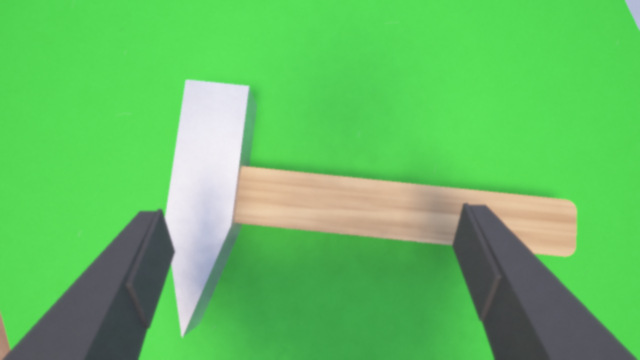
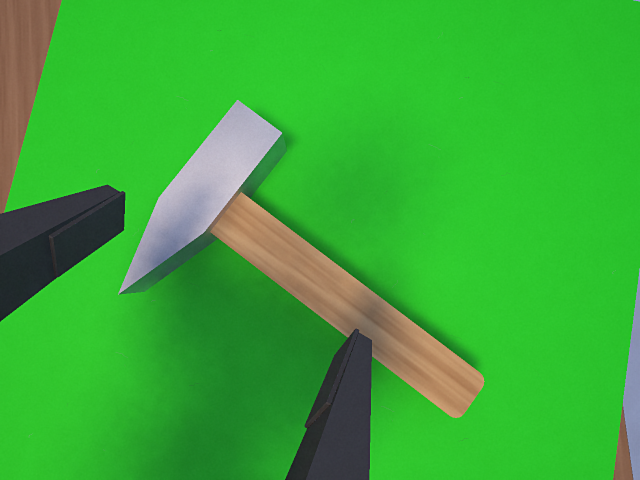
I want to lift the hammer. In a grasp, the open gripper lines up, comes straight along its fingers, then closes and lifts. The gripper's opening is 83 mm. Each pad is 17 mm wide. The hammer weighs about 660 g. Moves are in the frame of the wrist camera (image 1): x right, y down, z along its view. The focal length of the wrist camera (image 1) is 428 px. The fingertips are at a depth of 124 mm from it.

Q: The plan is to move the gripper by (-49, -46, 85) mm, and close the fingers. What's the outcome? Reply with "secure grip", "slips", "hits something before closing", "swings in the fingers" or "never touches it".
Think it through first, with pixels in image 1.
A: Open fingertips: (130, 115) and (300, 113)
Their height above the table: 18 mm
Way in: clear.
The fingers overlap it by 25 mm from their tips.
Width at the pads: 32 mm
Once gripped, the pads press on it head-on.
Weight: about 660 g
Center of mass: (227, 186)
The pads can hold that.
Answer: secure grip

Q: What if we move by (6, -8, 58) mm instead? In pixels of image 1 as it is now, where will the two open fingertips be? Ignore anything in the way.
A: (232, 196) and (427, 192)

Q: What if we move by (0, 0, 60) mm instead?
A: (218, 213) and (412, 210)

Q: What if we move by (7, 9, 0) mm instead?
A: (194, 262) and (481, 256)

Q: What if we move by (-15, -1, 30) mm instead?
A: (157, 217) and (389, 213)
